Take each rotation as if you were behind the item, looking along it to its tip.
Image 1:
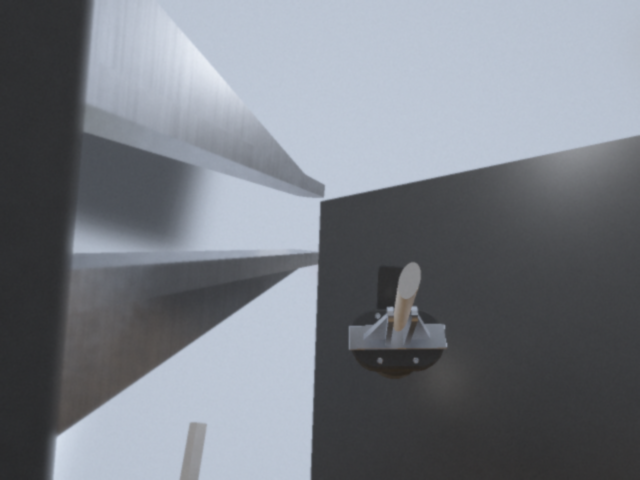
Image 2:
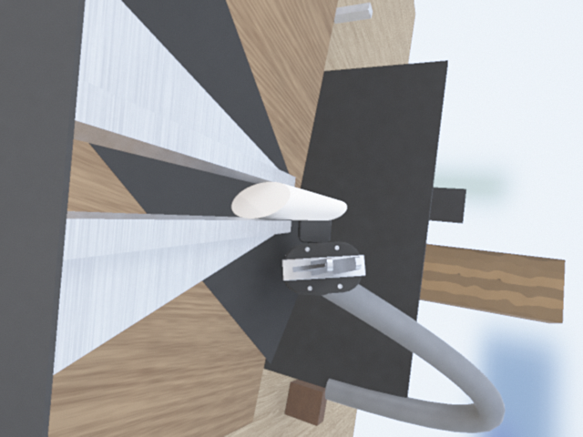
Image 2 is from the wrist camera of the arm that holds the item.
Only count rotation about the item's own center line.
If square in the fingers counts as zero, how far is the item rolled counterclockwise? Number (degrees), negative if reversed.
20
